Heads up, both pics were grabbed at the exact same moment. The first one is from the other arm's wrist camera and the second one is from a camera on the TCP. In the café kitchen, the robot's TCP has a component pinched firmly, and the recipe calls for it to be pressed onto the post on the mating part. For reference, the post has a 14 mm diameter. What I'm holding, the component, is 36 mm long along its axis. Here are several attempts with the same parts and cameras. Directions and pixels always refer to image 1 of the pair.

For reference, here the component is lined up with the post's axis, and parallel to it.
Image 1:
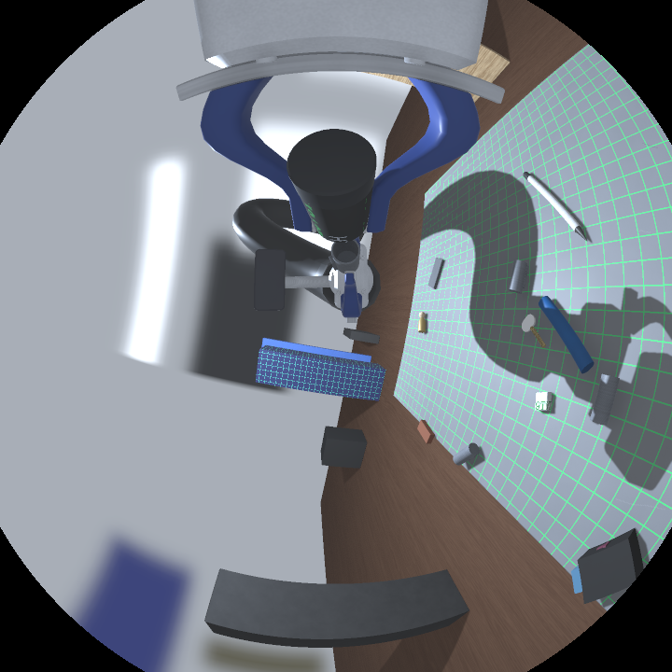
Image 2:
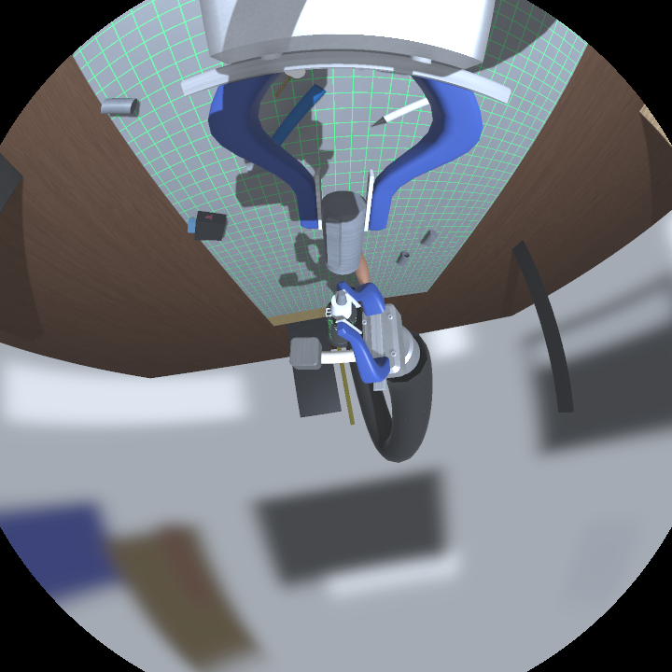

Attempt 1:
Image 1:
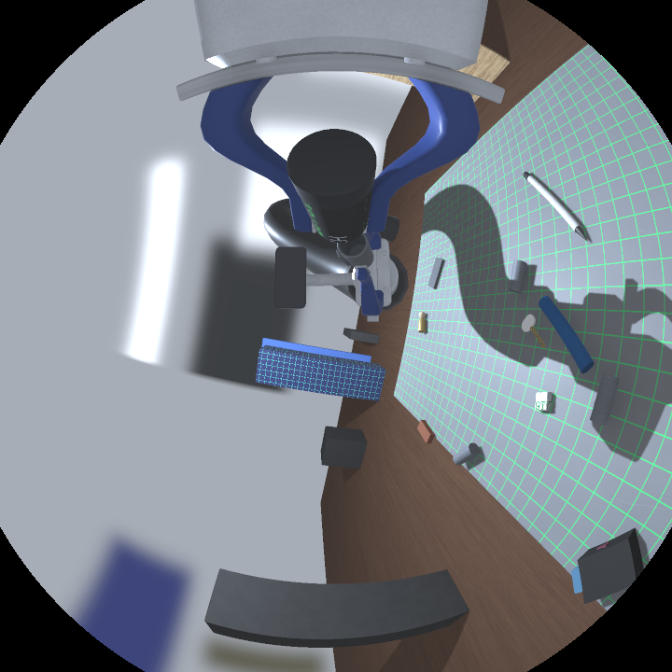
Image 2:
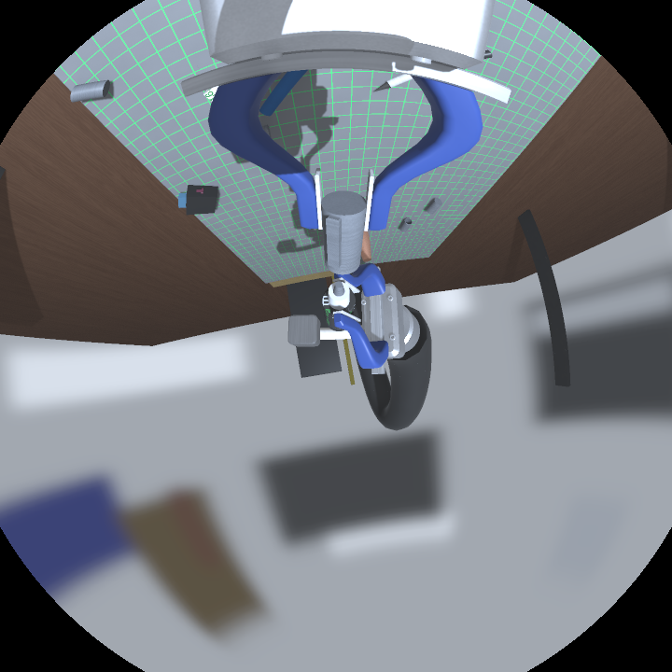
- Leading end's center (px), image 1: (351, 242)

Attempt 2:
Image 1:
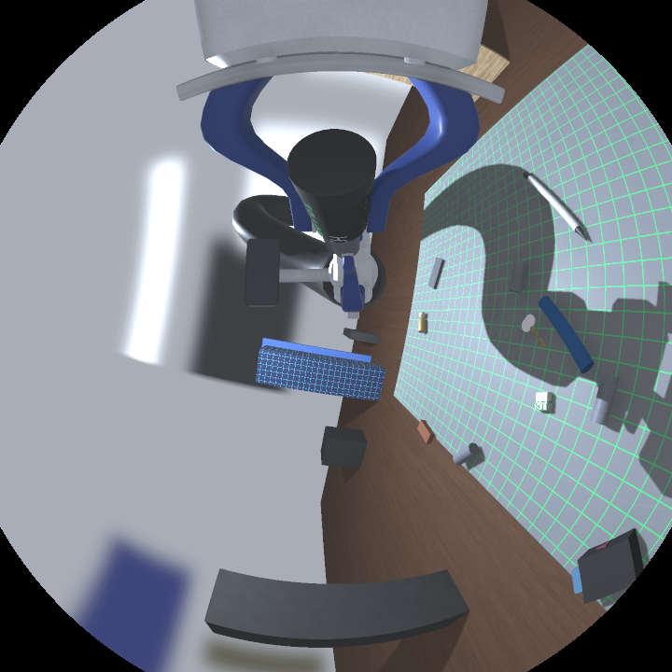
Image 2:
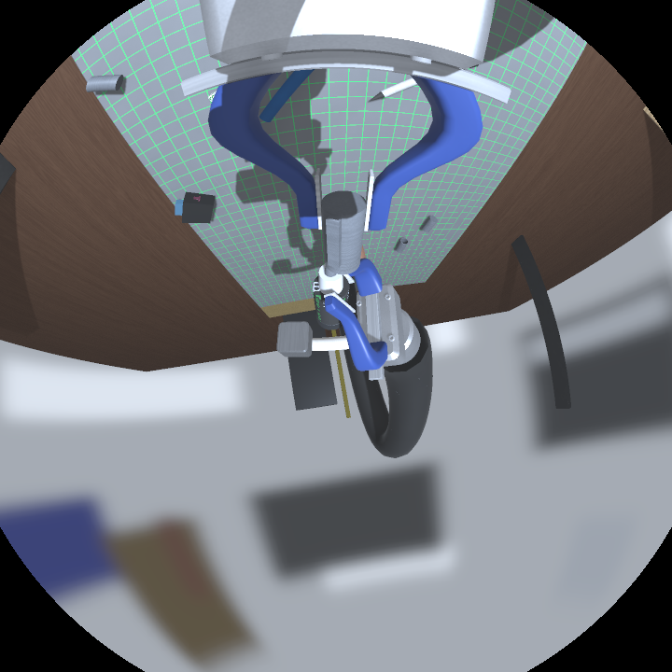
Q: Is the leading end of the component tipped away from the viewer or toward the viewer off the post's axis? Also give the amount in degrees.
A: Away, 1.1°
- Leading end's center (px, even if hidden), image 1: (341, 224)

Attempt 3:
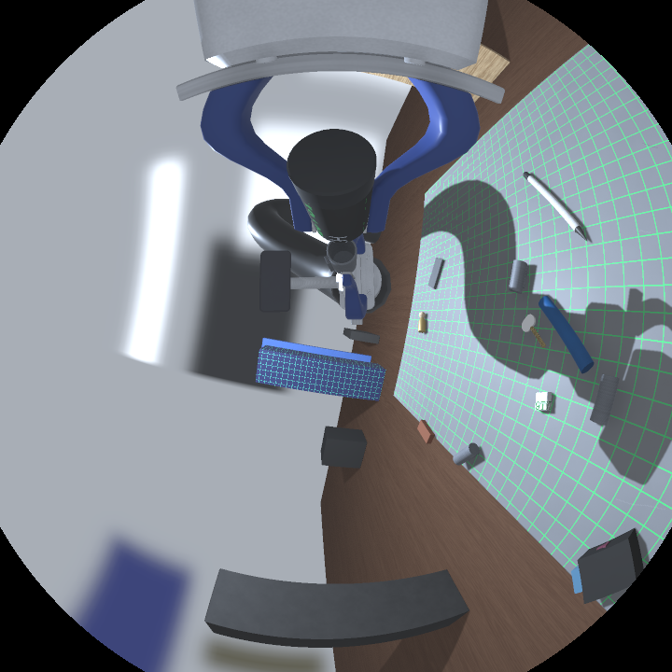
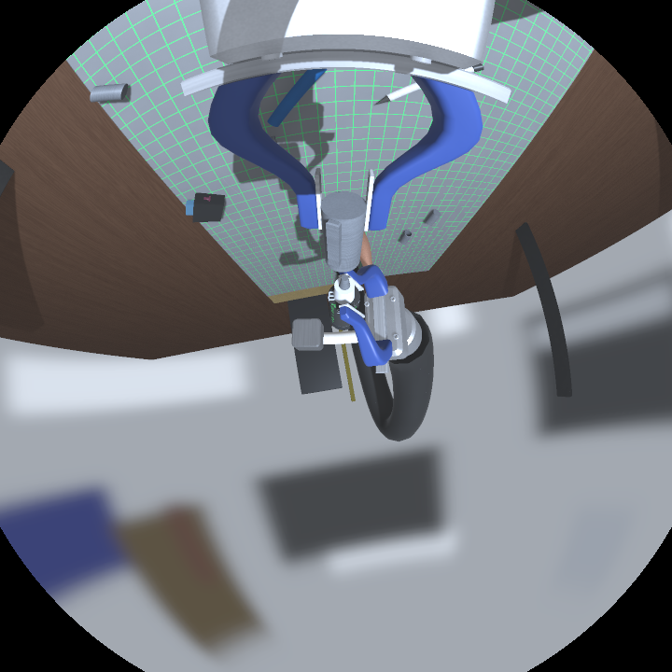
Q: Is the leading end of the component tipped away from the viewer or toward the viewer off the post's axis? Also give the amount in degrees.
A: 0.0°
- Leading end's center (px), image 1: (341, 250)

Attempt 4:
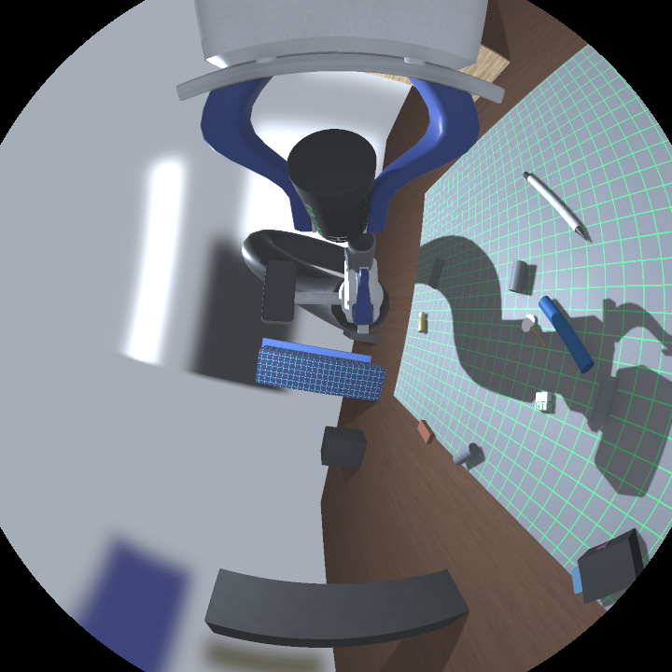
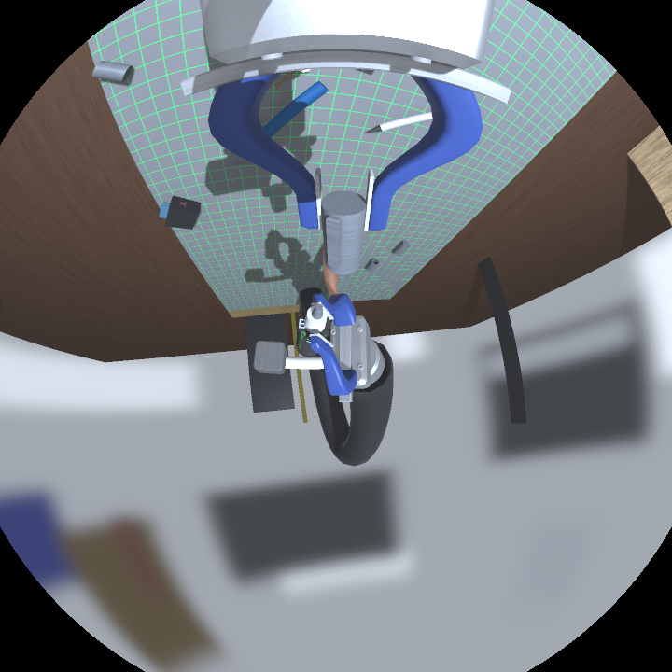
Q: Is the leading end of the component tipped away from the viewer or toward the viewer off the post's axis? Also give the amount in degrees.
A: Away, 11.2°
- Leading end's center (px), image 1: (361, 240)

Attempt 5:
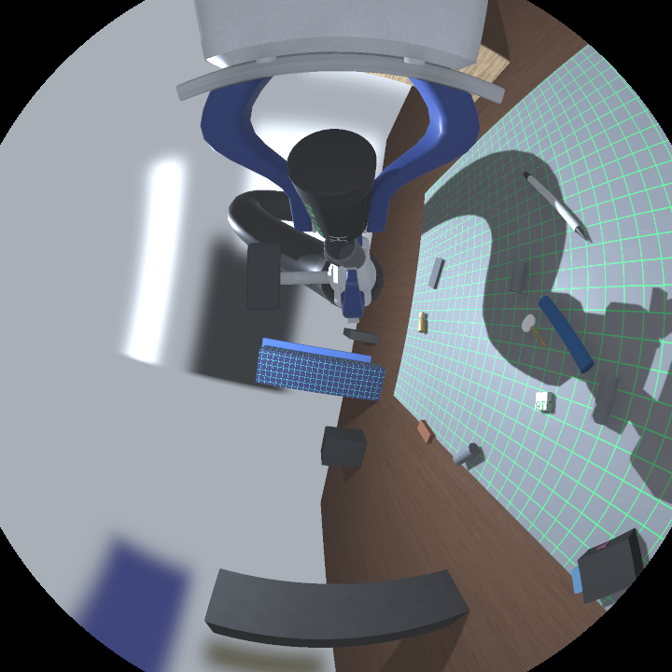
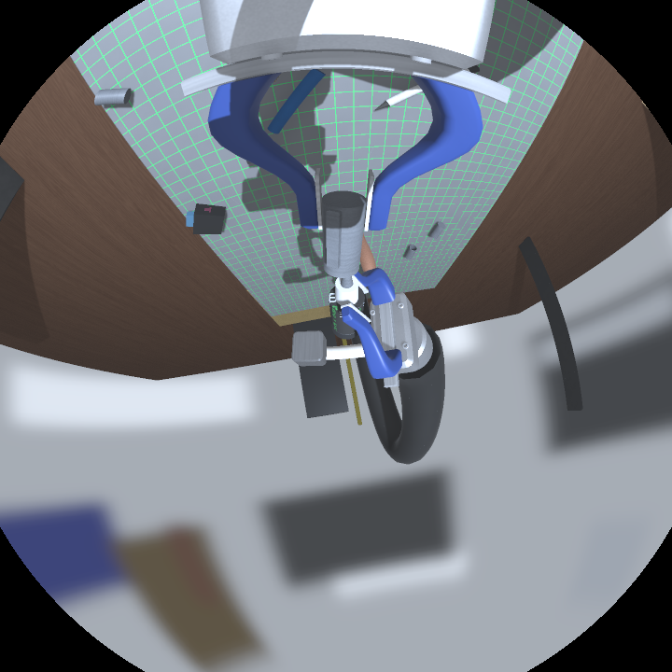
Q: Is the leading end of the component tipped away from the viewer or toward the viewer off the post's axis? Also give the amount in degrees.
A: Toward, 1.4°
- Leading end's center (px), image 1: (339, 245)
